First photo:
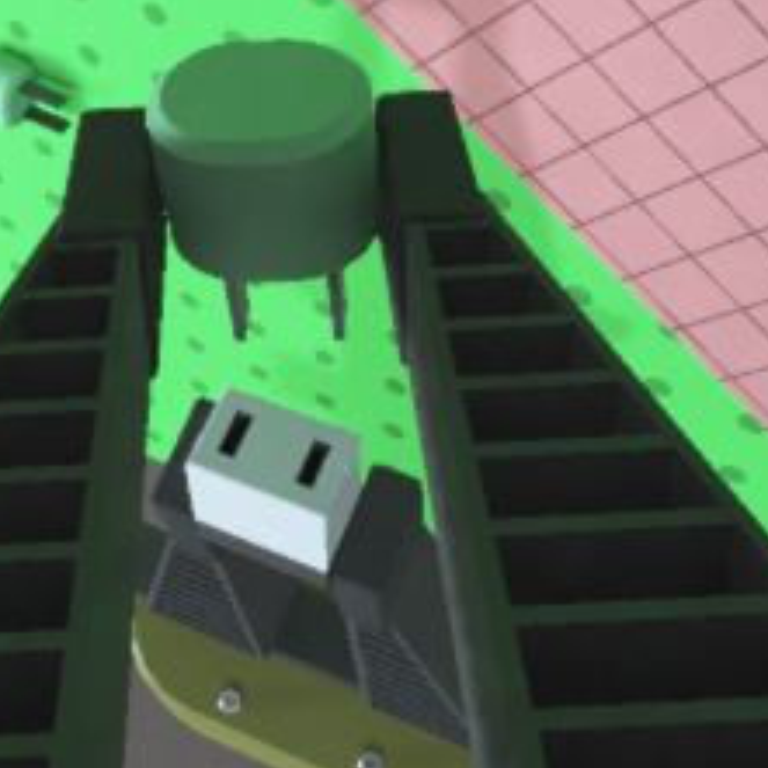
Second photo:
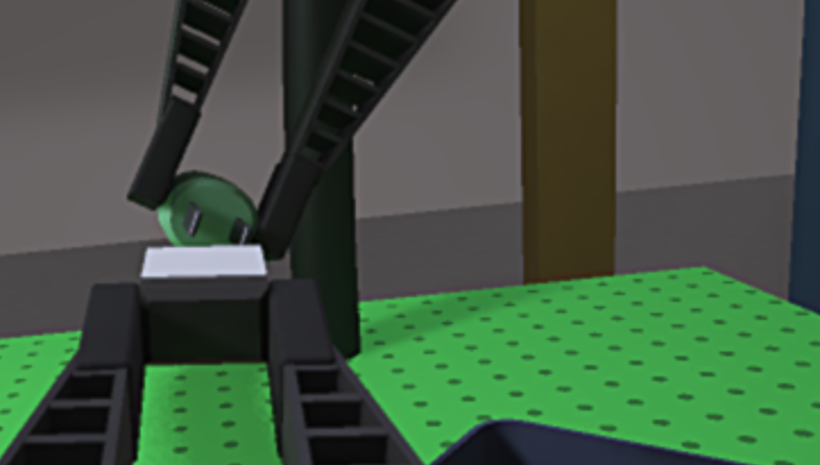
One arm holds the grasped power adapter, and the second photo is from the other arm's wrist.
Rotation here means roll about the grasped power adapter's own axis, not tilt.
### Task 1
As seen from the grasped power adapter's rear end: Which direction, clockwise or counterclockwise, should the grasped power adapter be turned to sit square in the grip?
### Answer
counterclockwise

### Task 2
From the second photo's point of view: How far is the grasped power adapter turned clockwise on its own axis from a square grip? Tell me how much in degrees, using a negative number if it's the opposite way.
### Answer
-6

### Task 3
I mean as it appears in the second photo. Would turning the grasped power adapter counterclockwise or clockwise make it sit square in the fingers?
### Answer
clockwise

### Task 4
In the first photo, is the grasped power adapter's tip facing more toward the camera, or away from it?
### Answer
away
